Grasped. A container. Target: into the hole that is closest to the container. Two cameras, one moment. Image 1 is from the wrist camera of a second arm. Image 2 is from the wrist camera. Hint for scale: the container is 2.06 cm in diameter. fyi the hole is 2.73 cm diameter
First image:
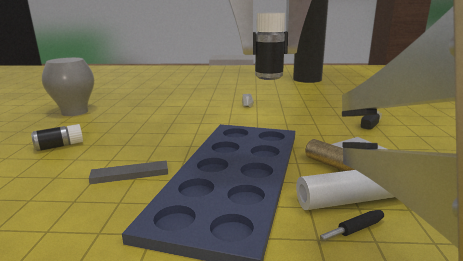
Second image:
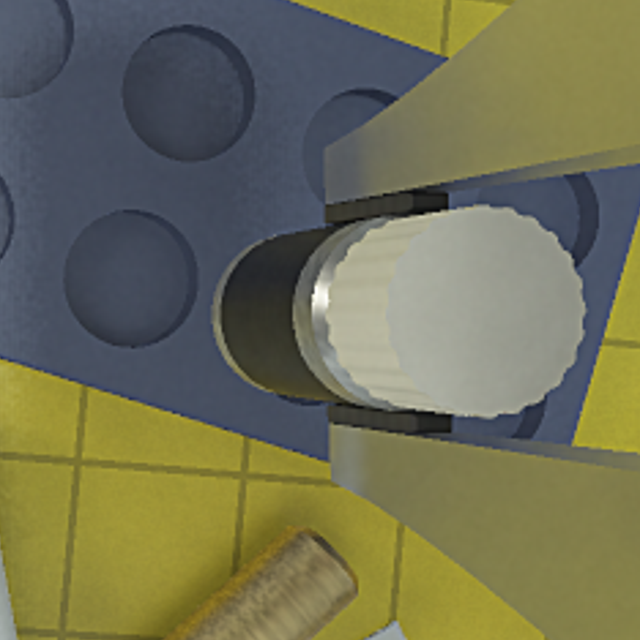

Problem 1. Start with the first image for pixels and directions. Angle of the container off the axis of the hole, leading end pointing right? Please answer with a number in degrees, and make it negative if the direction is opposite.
0
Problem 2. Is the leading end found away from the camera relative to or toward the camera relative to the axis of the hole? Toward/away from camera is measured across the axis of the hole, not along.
Toward
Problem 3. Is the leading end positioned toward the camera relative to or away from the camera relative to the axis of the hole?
Toward
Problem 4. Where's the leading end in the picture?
[269, 77]
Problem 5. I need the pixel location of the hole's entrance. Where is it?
[256, 169]
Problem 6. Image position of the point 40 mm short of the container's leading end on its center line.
[270, 20]
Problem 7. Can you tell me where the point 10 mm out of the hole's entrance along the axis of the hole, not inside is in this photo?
[256, 159]
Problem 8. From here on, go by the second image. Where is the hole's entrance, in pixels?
[131, 278]
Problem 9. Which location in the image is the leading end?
[283, 314]
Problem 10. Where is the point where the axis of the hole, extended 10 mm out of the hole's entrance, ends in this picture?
[146, 276]
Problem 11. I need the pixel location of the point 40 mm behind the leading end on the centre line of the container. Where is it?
[455, 312]
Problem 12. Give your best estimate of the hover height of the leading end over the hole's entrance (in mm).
78.1 mm
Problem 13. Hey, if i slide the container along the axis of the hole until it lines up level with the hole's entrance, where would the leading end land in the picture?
[118, 317]
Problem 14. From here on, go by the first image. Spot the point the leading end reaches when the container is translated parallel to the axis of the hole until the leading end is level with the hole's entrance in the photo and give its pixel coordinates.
[266, 171]
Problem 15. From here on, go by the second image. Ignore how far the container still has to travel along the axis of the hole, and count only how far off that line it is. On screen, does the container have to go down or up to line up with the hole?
Up
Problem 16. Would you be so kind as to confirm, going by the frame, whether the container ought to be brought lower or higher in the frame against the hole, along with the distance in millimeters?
Higher, 7.4 mm
